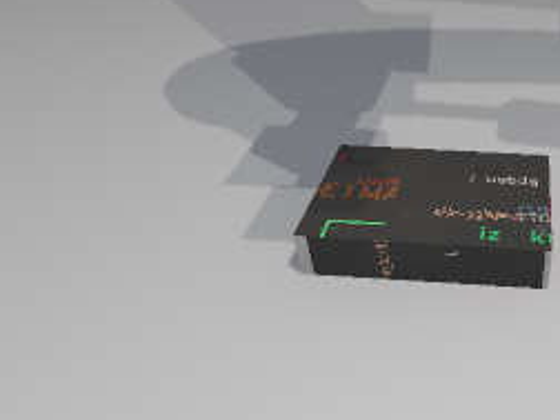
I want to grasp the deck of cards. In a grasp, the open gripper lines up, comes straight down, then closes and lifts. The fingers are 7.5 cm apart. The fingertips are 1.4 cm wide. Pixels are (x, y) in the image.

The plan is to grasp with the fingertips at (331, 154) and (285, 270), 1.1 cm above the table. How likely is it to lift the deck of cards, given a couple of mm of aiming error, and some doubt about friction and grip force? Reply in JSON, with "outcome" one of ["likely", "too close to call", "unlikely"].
{"outcome": "too close to call"}
